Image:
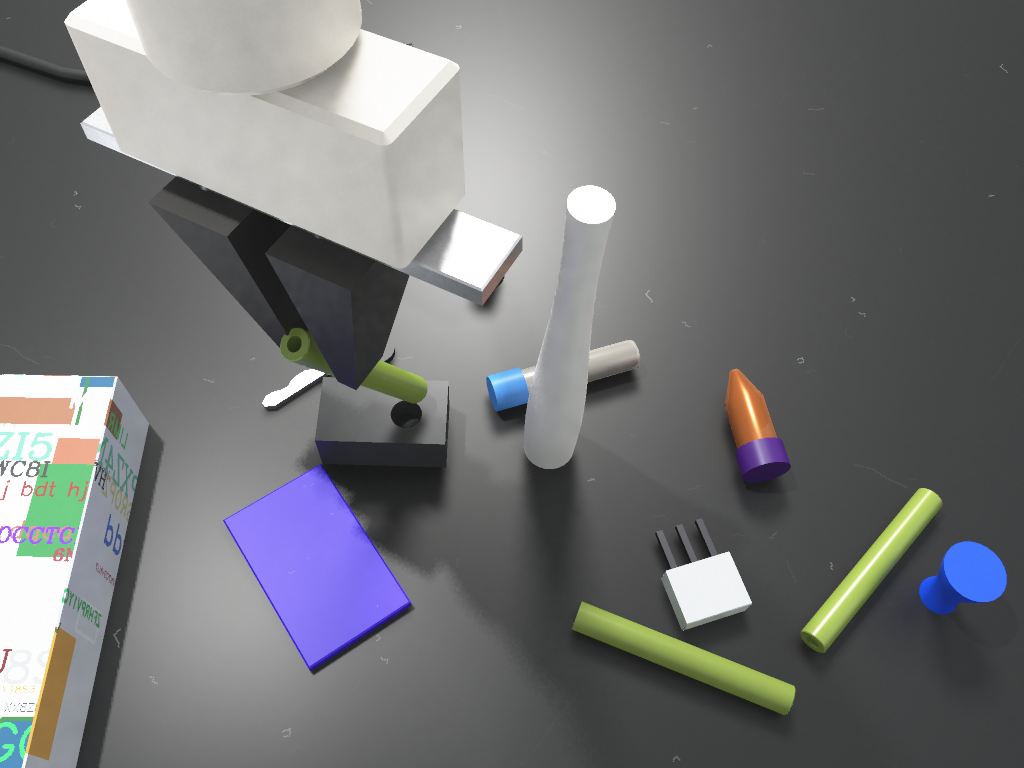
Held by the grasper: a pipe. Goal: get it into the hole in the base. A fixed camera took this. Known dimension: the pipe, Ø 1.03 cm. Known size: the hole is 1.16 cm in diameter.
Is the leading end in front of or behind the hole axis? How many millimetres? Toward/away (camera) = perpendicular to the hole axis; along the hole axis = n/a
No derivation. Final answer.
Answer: Behind, 5.4 mm

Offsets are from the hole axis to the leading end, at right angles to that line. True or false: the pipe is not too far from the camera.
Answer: False

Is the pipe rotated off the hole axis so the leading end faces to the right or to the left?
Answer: Right

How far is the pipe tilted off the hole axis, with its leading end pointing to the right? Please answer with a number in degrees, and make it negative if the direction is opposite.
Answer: 26

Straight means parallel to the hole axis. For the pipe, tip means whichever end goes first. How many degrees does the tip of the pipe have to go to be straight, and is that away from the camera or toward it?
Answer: 15°, toward the camera

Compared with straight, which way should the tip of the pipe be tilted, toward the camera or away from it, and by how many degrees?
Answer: Toward the camera, 15°
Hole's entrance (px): [406, 413]
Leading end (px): [415, 389]
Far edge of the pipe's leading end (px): [412, 376]
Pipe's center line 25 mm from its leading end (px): [381, 377]
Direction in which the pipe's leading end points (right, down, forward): [0.36, 0.18, 0.92]
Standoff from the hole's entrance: 8.1 mm
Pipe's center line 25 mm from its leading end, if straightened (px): [411, 354]
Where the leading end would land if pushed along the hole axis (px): [416, 399]
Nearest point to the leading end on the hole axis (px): [405, 403]
